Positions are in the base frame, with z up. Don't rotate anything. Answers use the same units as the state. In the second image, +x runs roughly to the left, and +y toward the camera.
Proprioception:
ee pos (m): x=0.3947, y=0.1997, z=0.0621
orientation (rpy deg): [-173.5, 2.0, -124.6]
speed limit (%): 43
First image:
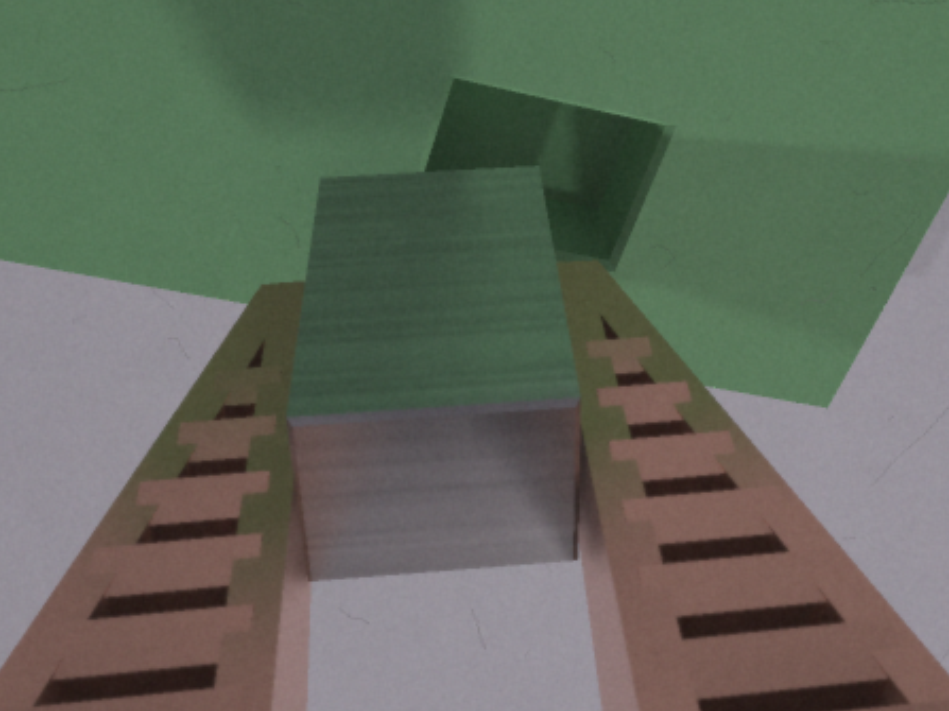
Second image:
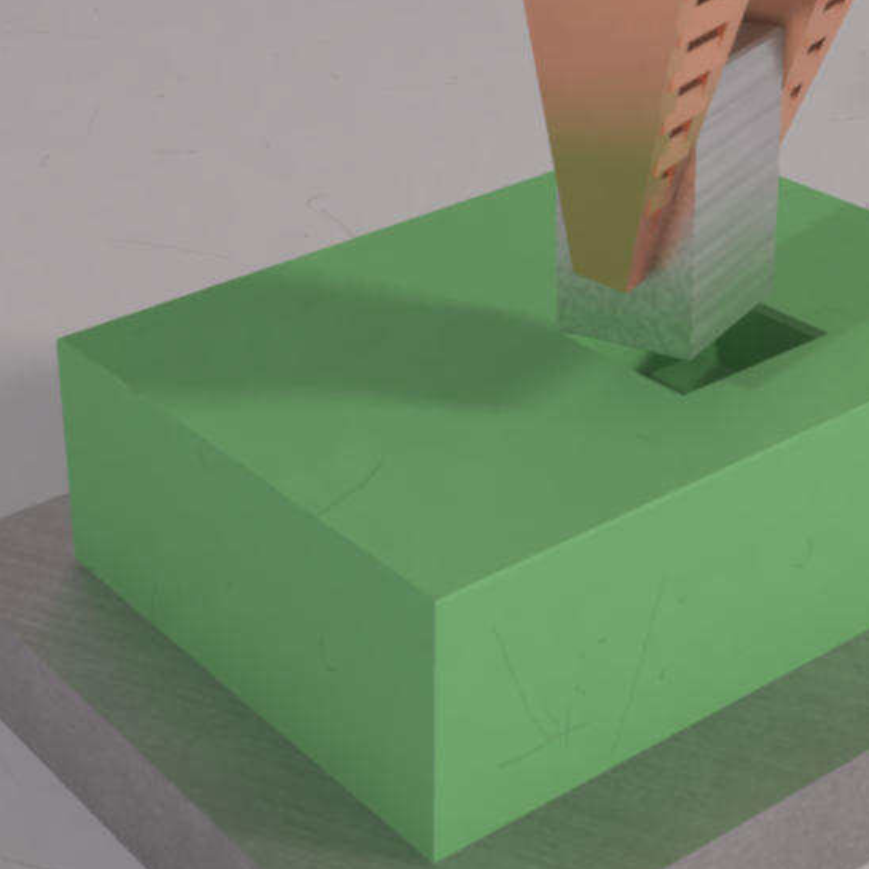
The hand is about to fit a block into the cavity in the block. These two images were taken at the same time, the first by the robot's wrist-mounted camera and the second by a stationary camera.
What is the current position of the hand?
x=0.3947, y=0.1997, z=0.0621
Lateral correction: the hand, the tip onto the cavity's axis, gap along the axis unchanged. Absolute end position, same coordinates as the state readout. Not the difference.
x=0.3901, y=0.1907, z=0.0621
